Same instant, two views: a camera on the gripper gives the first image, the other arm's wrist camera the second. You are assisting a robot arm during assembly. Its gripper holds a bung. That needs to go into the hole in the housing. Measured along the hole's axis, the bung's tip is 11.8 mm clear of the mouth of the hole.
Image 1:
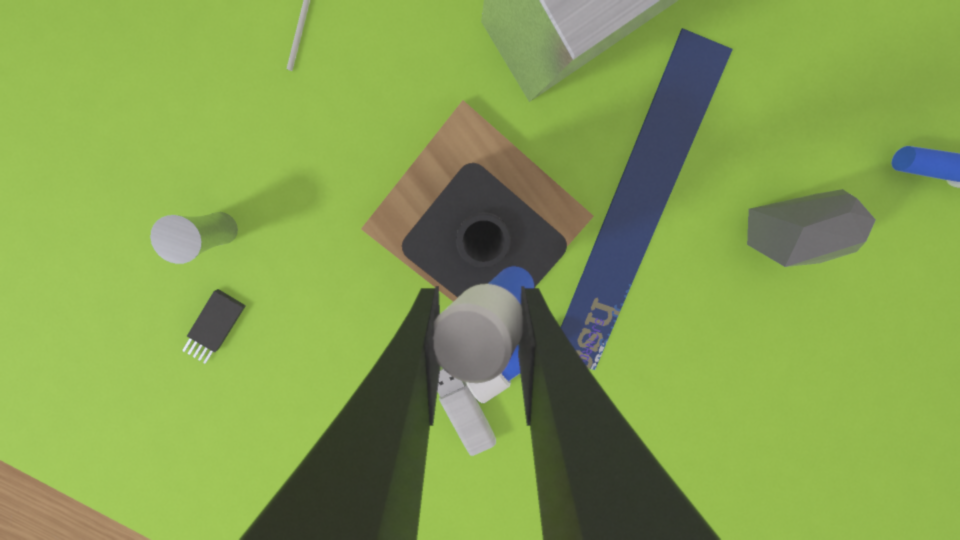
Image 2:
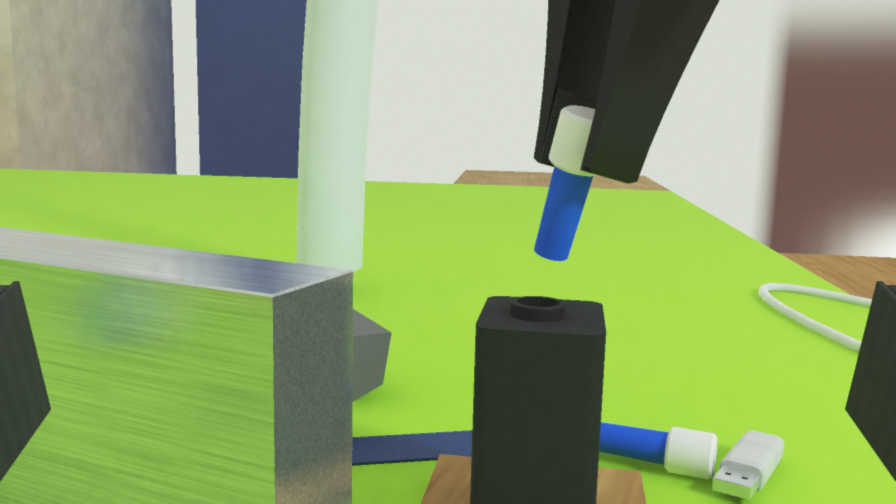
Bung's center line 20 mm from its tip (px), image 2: (568,189)
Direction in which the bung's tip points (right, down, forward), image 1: [0.27, -0.23, 0.94]
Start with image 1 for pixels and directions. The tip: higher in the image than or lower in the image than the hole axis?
Lower
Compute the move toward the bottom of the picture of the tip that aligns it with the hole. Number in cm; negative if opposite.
-1.00
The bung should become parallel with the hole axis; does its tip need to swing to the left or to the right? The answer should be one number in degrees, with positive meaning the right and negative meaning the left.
-17.7
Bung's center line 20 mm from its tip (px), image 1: (497,308)
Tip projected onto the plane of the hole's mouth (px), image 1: (510,275)
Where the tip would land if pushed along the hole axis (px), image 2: (549,292)
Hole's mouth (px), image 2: (538,301)
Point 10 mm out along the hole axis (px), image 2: (539,266)
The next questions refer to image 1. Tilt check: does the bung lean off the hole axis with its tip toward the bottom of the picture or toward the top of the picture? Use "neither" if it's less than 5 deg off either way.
neither
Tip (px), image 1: (514,285)
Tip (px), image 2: (550,253)
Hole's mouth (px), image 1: (483,241)
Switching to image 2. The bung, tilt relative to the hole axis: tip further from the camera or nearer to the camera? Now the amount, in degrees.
13.3 deg further
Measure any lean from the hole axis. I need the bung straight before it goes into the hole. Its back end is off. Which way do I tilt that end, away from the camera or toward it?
Away from the camera.
